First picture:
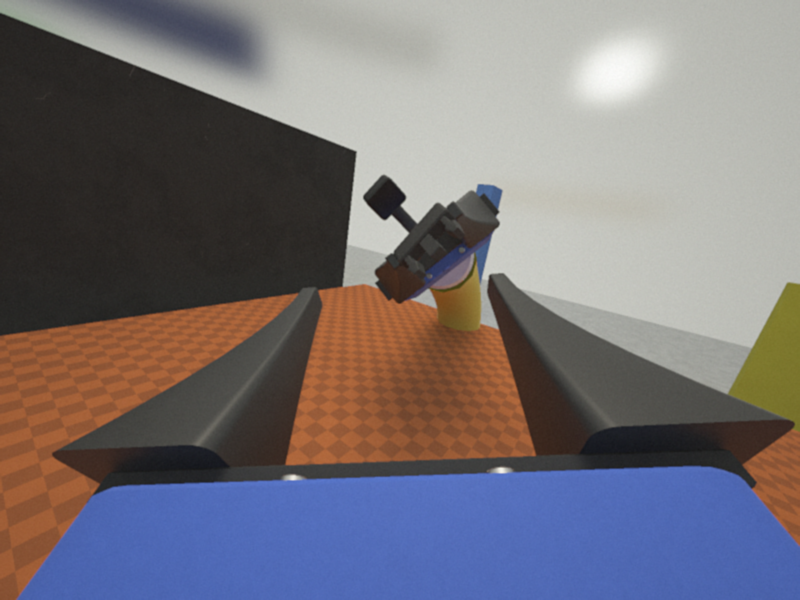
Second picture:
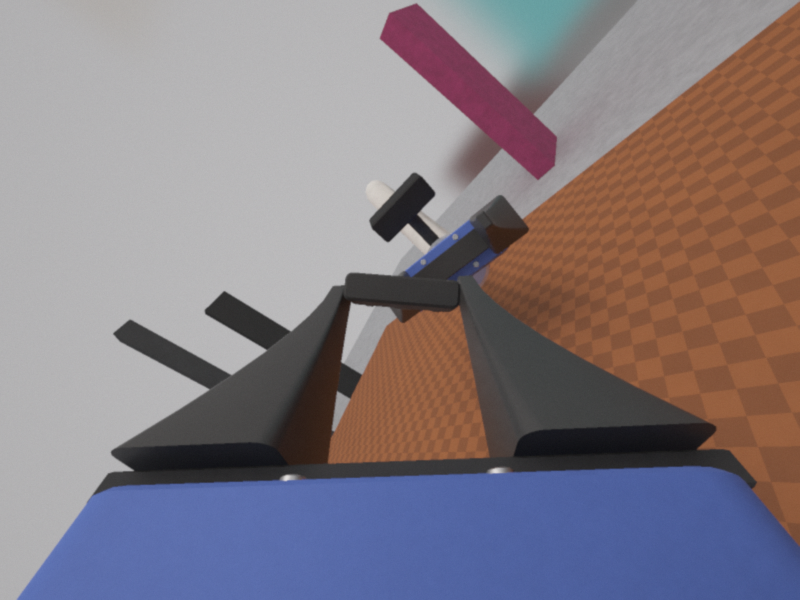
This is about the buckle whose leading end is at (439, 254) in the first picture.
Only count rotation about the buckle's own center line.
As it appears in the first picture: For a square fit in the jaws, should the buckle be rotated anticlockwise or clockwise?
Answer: Clockwise
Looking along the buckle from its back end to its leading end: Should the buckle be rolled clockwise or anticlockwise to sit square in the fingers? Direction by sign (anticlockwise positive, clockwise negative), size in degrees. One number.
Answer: 9
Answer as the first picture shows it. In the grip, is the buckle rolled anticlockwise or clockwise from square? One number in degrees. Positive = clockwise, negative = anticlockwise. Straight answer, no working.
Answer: -9
